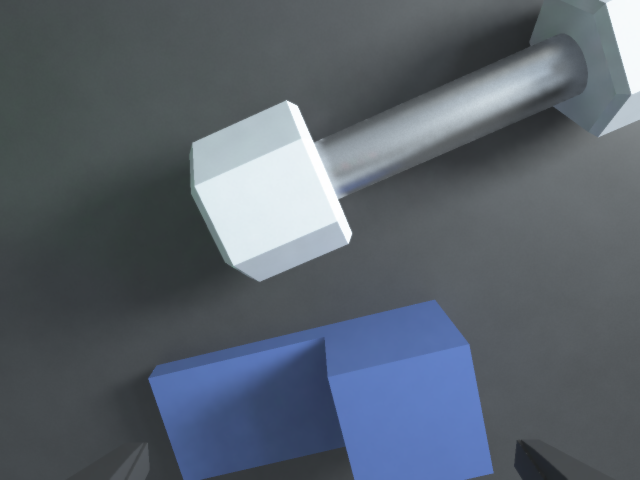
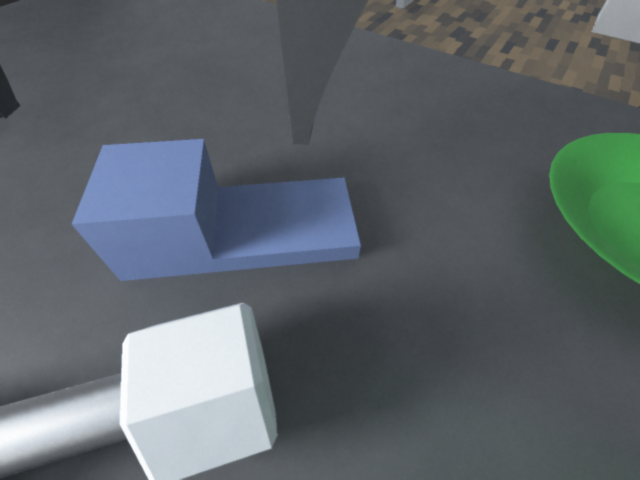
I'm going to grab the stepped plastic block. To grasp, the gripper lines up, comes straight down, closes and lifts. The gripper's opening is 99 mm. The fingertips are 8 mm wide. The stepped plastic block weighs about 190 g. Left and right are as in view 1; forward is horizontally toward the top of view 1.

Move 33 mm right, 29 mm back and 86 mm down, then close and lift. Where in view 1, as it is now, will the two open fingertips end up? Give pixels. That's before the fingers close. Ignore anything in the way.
[287, 387] and [502, 386]

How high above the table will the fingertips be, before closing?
15 mm

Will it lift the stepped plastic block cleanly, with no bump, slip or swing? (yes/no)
yes

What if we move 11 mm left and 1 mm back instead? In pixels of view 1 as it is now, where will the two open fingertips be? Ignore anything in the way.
[108, 460] and [475, 456]

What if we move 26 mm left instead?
[51, 457] and [421, 454]

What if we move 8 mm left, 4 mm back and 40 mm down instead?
[164, 391] and [445, 389]

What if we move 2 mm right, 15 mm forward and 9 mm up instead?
[138, 425] and [542, 422]

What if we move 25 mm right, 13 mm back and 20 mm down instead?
[251, 448] and [562, 446]
